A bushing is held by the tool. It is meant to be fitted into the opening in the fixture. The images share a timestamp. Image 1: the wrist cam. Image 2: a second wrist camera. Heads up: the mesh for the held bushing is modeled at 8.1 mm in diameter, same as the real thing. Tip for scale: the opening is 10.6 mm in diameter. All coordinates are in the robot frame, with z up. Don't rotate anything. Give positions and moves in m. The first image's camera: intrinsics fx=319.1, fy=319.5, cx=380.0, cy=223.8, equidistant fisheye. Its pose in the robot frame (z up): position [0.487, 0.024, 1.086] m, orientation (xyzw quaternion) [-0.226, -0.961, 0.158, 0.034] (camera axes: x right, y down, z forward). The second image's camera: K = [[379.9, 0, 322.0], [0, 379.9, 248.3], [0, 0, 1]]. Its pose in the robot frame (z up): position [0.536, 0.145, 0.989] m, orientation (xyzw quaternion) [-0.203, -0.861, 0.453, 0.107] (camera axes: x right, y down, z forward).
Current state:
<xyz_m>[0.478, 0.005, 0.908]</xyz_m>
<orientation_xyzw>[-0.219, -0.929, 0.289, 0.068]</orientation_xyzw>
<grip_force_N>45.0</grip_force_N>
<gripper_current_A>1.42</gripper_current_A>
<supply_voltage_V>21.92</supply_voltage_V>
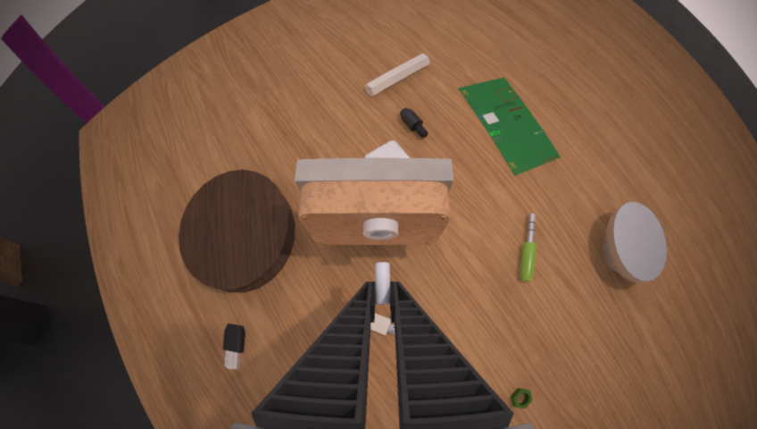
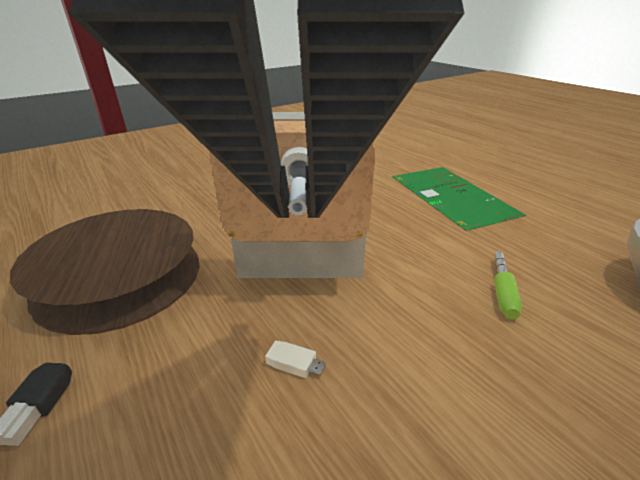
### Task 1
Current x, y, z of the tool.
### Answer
[0.478, 0.005, 0.908]

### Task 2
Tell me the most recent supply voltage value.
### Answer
21.92 V
